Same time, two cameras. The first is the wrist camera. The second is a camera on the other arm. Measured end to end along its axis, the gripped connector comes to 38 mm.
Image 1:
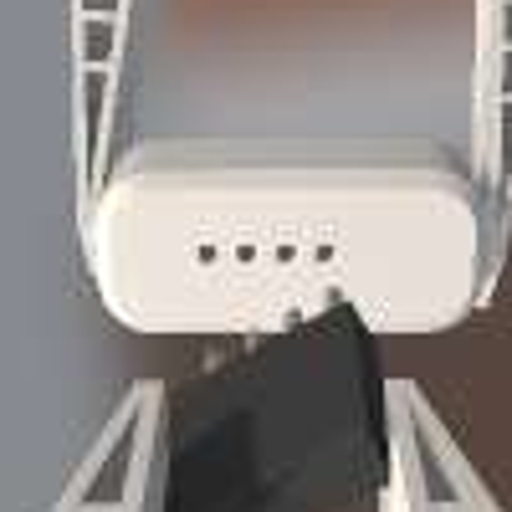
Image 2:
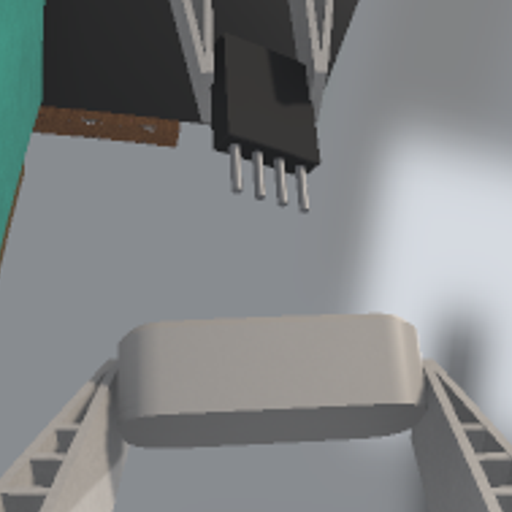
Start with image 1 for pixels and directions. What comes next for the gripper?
Twist the gripped connector 29.7° clockwise, as seen from its tail end. Move the gripped connector 0.8 mm left and 1.9 mm away from the camera. Then guide it straight in.
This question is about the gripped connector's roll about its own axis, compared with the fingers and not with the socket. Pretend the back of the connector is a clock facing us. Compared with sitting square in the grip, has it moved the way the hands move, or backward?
It has moved backward, 29.7°.
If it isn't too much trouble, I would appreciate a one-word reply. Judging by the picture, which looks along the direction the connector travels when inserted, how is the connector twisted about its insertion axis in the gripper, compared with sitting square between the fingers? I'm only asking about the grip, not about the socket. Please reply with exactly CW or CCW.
CCW
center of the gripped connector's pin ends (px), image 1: [273, 326]
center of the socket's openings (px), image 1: [267, 254]
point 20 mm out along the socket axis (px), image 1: [267, 316]
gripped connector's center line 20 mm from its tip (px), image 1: [274, 410]
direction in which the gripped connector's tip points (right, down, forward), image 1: [-0.02, -0.50, 0.87]
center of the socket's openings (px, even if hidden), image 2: [286, 336]
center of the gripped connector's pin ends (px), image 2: [271, 200]
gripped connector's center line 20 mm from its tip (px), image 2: [264, 119]
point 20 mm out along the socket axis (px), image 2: [277, 237]
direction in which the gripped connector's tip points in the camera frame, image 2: [0.07, 0.96, -0.28]
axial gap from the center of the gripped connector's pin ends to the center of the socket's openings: 27.0 mm
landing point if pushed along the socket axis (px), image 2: [282, 332]
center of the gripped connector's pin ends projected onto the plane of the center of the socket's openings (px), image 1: [273, 240]
